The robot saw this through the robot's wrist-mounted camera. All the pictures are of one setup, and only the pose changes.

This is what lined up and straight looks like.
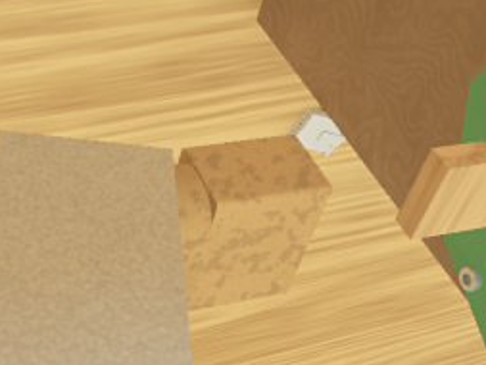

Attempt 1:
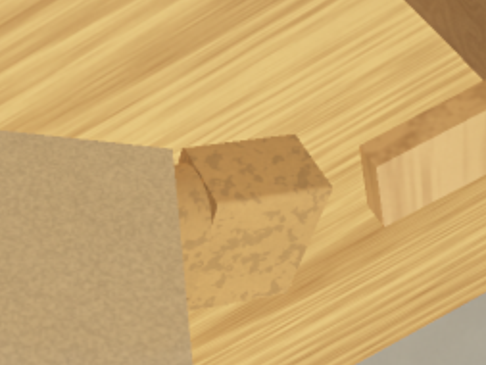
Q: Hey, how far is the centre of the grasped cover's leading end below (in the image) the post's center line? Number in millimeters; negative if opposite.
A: -2.0
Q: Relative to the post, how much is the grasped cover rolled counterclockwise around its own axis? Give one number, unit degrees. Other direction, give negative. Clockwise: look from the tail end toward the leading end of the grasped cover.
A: 0
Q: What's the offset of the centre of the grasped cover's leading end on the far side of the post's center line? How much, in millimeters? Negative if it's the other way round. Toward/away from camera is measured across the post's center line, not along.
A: -0.7
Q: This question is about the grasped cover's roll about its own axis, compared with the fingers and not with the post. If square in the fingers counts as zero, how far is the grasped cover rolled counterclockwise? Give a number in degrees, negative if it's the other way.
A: 0
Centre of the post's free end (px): [371, 187]

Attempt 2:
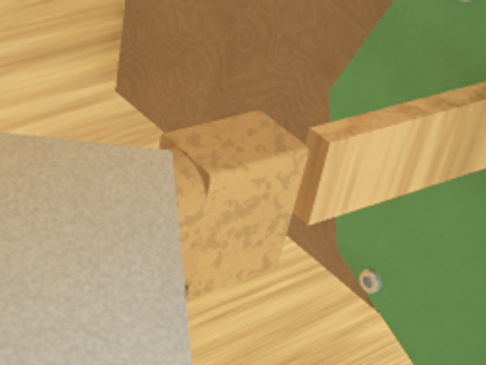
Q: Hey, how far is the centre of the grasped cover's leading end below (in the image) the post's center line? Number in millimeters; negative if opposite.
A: 0.2
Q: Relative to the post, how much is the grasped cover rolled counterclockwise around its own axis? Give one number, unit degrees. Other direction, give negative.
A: -1
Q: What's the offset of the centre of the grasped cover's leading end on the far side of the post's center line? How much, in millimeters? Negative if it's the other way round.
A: -0.2
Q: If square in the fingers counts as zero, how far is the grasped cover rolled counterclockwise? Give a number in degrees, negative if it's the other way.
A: 8
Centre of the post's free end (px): [308, 177]

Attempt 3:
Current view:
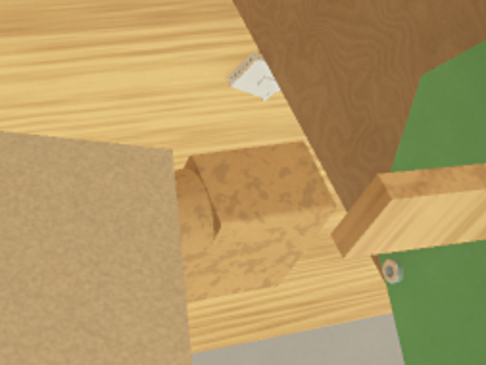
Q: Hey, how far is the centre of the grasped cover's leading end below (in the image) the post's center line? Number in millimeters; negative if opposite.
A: -1.5
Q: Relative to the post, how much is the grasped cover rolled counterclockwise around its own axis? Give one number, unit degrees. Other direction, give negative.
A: -3
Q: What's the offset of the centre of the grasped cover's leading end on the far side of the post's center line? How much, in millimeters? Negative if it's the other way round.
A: 0.9
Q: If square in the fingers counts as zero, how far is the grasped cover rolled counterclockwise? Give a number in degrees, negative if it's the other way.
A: -12
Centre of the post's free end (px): [359, 217]

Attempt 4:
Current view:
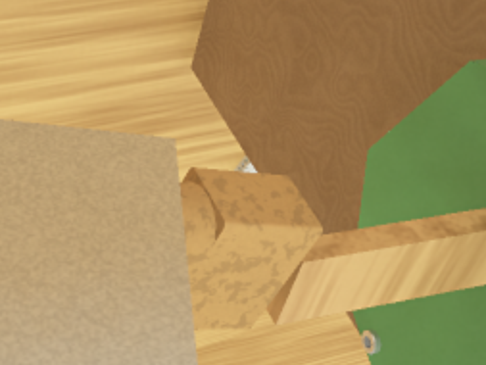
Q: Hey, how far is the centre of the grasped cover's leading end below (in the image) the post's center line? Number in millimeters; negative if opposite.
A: -5.3
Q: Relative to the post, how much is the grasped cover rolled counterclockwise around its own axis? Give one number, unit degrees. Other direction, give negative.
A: 0
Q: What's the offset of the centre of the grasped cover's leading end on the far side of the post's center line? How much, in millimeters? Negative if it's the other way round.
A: -5.6
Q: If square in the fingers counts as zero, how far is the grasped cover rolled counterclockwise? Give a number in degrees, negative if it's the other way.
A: 0
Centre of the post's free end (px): [282, 284]

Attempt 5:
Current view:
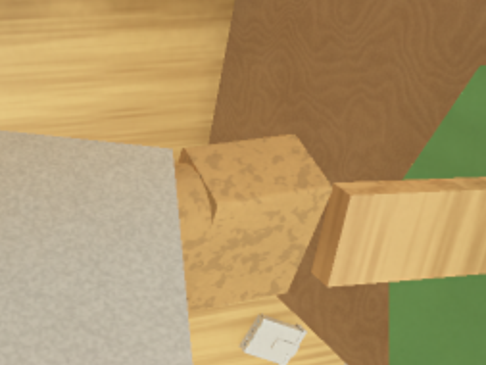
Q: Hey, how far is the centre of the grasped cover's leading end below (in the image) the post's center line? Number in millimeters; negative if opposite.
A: -3.5
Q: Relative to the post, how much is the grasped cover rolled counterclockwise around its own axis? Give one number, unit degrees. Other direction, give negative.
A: -19
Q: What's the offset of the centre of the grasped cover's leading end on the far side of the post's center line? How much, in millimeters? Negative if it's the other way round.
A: -2.0
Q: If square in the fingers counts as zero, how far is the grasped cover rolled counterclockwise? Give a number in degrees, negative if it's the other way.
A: 0
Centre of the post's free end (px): [330, 235]

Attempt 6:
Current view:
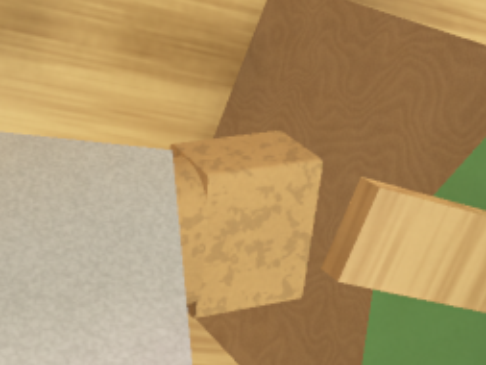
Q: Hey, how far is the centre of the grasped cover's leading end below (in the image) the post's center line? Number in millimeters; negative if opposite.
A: -0.1
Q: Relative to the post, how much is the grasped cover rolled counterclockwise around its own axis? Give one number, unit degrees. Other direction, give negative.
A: -4
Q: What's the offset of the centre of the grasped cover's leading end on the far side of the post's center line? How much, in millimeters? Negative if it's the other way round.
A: 2.0
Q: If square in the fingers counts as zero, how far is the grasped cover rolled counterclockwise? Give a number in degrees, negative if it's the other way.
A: 19
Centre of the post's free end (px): [349, 229]

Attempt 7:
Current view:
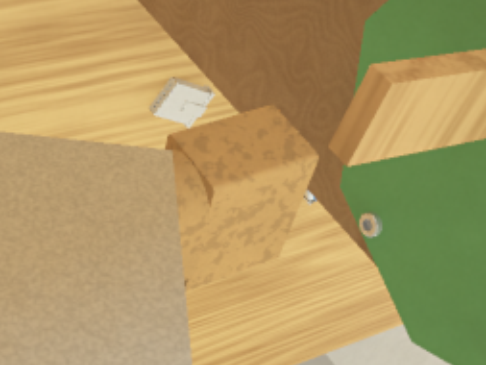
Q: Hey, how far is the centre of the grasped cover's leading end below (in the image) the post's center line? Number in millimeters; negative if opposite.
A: 8.0
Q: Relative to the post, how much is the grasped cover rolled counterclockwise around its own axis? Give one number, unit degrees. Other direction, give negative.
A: -1
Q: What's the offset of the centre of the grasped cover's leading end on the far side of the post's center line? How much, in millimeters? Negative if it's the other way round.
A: 10.0
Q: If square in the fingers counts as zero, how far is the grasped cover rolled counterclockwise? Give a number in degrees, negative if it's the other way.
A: -2
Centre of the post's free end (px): [358, 116]
